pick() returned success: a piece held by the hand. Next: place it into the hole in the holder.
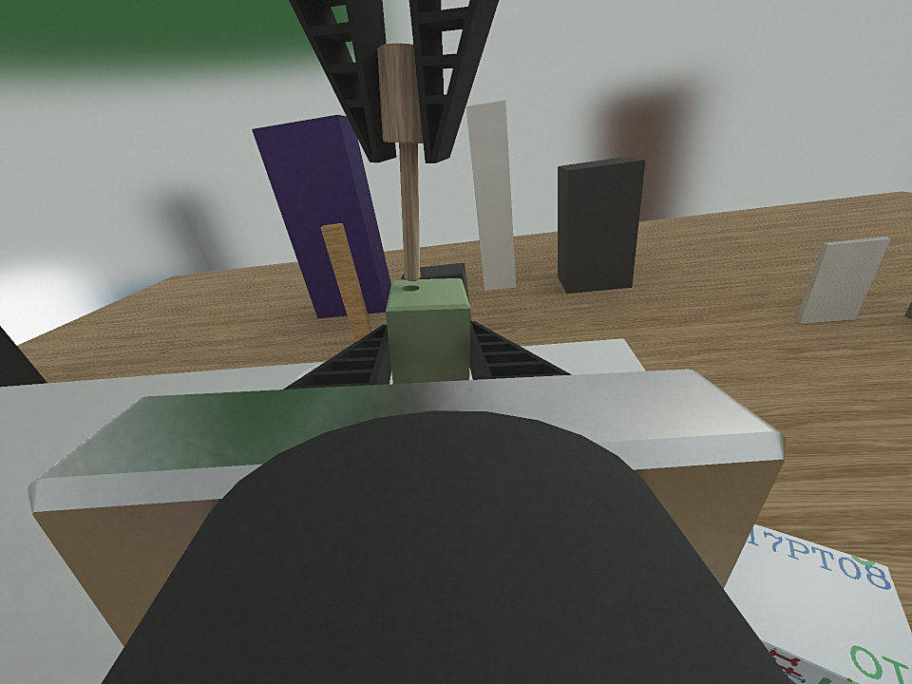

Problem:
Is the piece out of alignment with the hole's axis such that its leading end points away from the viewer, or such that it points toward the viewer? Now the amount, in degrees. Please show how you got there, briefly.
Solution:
If it were straight, the piece would be seen about 72° from end-on
It's seen about 70° from end-on
Its tail end leans 72 - 70 = 2° toward the viewer, so its leading end points away from the viewer
Final answer: Away, 2°
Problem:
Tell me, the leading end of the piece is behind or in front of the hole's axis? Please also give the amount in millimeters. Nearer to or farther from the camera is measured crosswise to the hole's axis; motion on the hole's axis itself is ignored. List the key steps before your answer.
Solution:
Leading end at (412,279), hole at (410,288)
Gap along the axis ≈ 3.9 mm
Pushed straight in, it lands at (413,289)
Its miss has a component of 0.8 px toward the viewer
Scale that way ≈ 0.85 px/mm
Offset = 0.8 / 0.85 = 0.9 mm
Final answer: In front, 0.9 mm
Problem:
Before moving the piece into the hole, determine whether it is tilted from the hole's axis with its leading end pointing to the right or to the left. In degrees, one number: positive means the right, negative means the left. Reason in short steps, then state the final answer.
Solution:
Leading end at (412,279)
50 mm back along its center line: (408,135)
If it were straight, that would be at (403,135)
The difference has a component of 4.8 px to the right
At about 3.03 px/mm, that's 4.8 / 3.03 = 1.6 mm
Its tail end leans asin(1.6 / 50) = 2° that way, so its leading end points to the left
Final answer: -2
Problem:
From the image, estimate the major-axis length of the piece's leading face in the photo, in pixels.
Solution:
10 px
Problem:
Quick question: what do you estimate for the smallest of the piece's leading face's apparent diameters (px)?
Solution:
3 px
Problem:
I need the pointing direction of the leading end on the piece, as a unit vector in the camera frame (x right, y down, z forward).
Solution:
[-0.03, 0.87, 0.49]
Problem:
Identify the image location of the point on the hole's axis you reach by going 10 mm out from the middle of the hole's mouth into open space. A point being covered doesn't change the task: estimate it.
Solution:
(409,264)
